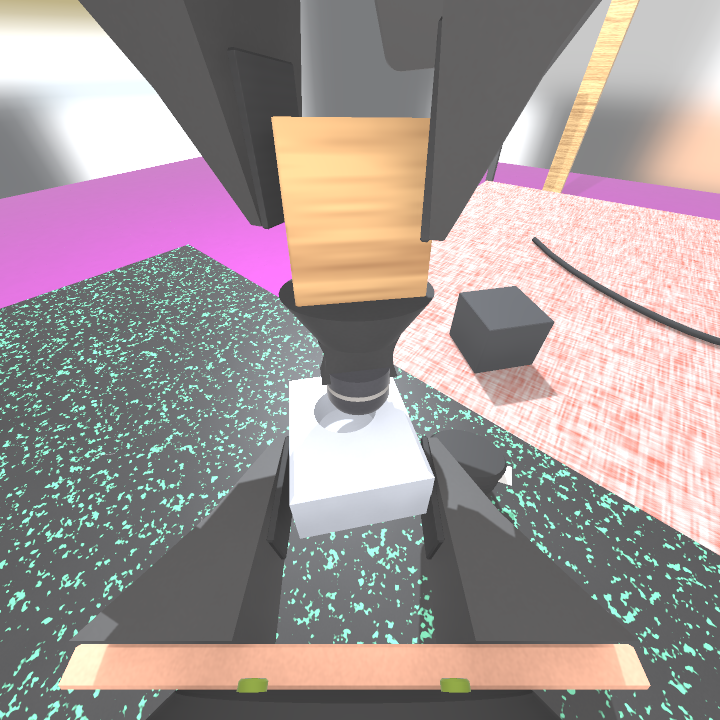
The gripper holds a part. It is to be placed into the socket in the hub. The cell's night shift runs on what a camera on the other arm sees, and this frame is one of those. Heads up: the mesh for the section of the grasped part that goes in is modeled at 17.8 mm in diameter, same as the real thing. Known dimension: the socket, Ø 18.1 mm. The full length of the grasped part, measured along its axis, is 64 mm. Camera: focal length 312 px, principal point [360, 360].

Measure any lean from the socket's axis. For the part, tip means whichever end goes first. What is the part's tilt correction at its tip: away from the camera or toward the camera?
The tip needs 4° away from the camera.
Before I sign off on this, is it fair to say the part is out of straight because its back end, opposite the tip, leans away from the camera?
Yes
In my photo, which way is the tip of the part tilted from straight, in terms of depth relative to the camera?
Toward the camera
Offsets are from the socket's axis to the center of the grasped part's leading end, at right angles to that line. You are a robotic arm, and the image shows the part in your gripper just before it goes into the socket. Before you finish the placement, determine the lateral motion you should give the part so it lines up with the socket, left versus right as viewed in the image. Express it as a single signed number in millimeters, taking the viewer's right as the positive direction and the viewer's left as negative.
-4.0 mm
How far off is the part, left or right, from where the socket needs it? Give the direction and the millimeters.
4.0 mm right
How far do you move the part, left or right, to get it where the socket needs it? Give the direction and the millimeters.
4.0 mm left
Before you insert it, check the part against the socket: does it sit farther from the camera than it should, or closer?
Farther
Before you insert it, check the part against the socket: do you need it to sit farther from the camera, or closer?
Closer
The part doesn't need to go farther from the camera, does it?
No, it doesn't.
